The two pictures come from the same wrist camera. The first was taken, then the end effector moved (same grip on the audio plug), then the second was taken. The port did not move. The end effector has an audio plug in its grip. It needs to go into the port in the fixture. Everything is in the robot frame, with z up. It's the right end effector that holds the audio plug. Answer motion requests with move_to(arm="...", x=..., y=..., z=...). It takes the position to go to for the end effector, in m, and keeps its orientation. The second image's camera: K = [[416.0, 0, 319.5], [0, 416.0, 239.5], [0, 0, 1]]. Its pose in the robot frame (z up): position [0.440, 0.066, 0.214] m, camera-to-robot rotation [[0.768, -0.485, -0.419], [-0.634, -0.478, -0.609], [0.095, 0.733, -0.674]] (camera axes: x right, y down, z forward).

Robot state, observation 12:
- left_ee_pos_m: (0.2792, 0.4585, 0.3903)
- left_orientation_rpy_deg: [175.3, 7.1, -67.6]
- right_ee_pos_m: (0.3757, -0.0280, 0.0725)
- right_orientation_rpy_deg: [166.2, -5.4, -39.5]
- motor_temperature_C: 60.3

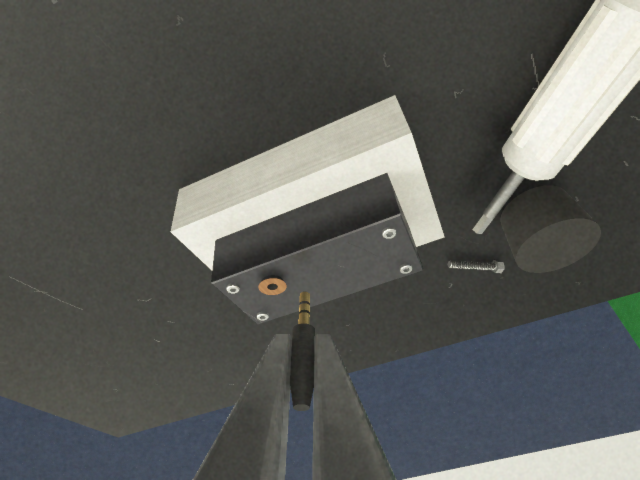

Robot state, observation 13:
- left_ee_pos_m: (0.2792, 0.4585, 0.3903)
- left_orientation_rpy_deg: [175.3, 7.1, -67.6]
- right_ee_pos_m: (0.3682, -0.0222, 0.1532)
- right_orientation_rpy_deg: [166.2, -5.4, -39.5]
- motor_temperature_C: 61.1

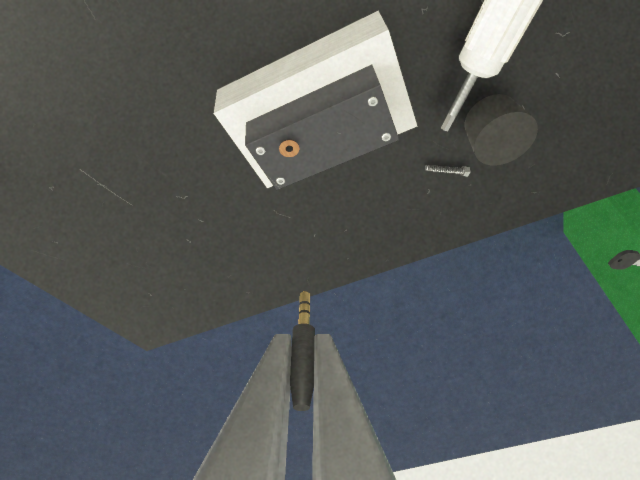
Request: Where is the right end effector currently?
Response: (0.3682, -0.0222, 0.1532)
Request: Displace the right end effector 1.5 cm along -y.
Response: move_to(arm="right", x=0.3682, y=-0.0372, z=0.1532)
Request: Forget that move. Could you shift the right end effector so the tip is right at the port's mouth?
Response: move_to(arm="right", x=0.3658, y=-0.0227, z=0.0670)
